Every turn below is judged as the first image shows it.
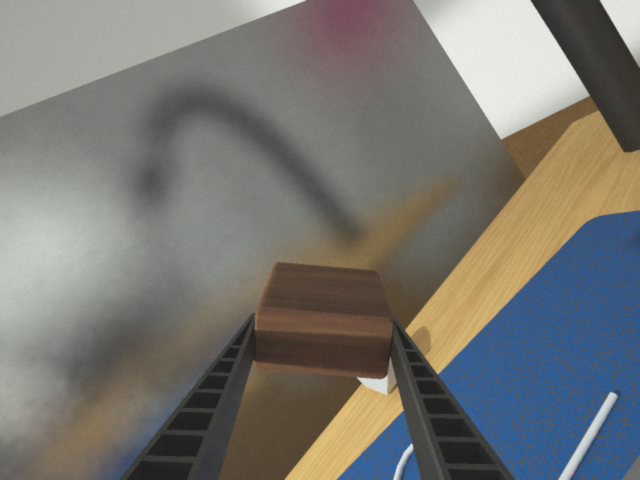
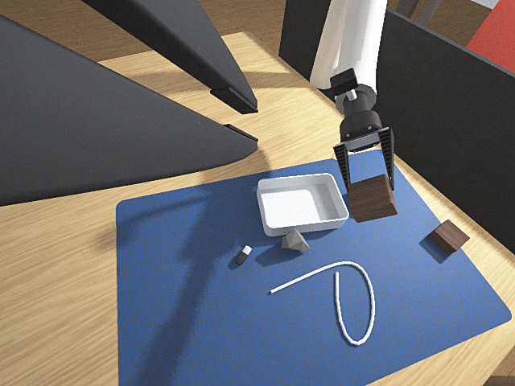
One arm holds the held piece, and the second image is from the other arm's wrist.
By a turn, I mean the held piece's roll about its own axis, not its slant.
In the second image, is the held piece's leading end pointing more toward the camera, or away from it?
Toward
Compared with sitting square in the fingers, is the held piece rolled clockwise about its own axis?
Yes
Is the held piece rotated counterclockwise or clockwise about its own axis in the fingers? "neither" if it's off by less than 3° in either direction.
Clockwise
